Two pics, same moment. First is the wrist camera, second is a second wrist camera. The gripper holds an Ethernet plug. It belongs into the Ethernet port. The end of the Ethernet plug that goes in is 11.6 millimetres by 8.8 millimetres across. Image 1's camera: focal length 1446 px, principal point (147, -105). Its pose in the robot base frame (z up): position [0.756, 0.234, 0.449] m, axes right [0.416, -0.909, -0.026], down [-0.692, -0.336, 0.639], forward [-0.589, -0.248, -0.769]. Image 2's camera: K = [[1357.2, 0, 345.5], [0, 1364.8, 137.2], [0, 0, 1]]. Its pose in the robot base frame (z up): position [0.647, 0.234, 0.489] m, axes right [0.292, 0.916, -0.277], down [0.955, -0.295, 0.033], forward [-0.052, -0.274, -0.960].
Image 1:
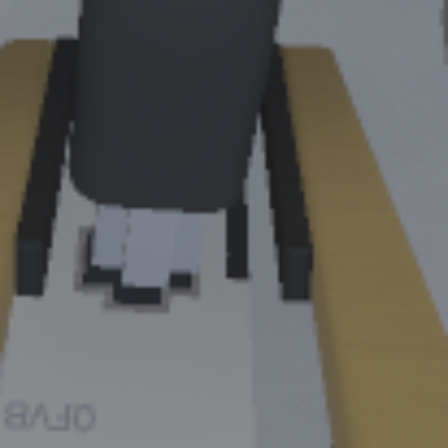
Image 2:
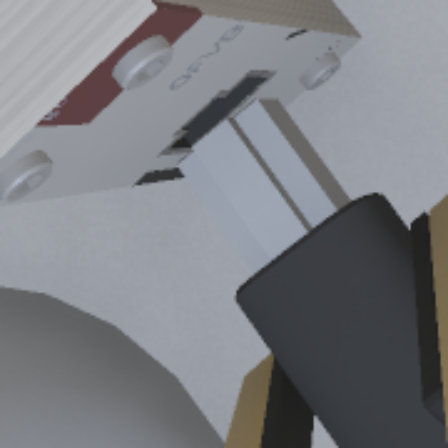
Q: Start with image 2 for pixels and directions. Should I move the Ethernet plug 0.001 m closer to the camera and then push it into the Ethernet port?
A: Not yet. Swing the Ethernet plug's rear end 3° right, pivoting on its tip. Then make that move, and slide it straight in.
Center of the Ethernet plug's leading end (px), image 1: (145, 246)
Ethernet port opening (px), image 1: (138, 260)
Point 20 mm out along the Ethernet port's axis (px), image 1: (143, 142)
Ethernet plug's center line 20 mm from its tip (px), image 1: (161, 126)
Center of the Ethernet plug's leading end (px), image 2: (226, 129)
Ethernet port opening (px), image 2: (218, 112)
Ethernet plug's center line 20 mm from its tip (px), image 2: (333, 279)
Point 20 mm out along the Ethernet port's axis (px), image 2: (333, 257)
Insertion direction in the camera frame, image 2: [-0.62, -0.77, 0.15]
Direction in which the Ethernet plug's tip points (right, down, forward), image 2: [-0.59, -0.80, 0.14]
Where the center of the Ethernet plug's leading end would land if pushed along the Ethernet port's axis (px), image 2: (216, 116)
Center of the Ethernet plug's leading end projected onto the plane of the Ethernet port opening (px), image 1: (144, 256)
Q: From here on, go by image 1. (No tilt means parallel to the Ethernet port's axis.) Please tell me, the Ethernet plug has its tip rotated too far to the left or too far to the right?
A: Too far to the left.
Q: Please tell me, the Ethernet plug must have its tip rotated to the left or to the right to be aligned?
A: To the right.
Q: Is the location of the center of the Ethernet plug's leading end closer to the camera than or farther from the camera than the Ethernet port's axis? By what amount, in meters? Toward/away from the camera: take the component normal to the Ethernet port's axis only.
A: 0.001 m farther
